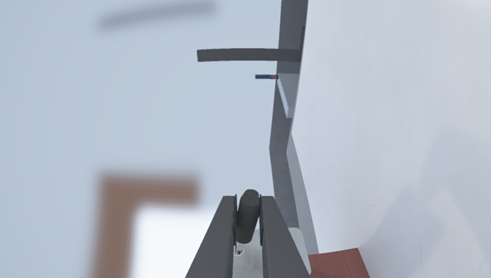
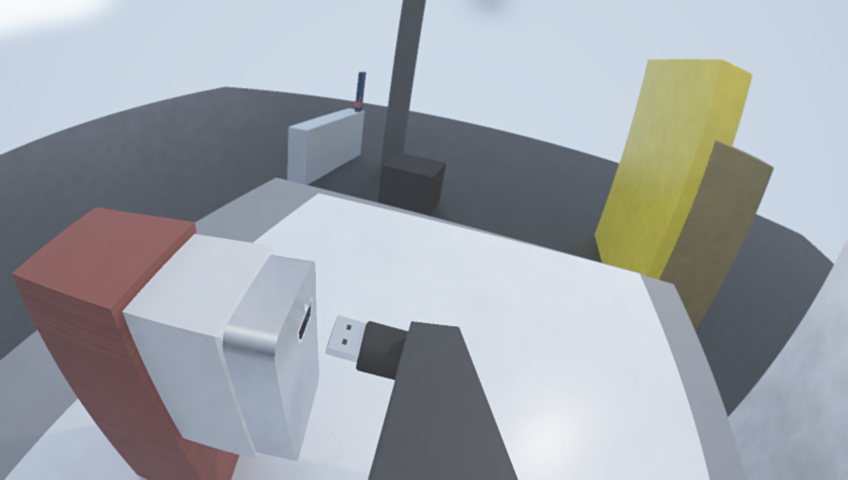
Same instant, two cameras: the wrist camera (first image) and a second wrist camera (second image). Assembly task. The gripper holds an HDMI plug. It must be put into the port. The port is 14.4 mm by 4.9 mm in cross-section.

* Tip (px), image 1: [240, 241]
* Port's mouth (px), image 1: [238, 245]
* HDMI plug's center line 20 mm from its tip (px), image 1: [246, 220]
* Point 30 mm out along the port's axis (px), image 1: [237, 213]
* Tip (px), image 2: [330, 335]
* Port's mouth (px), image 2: [305, 321]
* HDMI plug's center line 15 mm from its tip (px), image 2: [381, 350]
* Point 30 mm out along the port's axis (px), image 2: [408, 336]
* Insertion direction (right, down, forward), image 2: [-0.99, -0.13, -0.07]
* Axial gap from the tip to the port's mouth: 8 mm
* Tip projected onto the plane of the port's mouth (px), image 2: [303, 331]
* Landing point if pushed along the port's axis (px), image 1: [241, 248]
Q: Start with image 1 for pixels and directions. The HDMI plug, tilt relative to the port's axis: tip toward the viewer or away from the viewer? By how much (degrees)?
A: 1.9 degrees away
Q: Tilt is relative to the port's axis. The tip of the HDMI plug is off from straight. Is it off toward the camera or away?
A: away
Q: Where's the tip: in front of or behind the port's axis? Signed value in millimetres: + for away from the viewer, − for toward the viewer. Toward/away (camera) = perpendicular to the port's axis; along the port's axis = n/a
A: -3
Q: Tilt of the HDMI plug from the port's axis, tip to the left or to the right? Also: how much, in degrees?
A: 9.1 degrees left
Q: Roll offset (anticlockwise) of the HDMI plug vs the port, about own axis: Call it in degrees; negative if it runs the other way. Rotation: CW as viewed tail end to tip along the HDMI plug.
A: -1.5
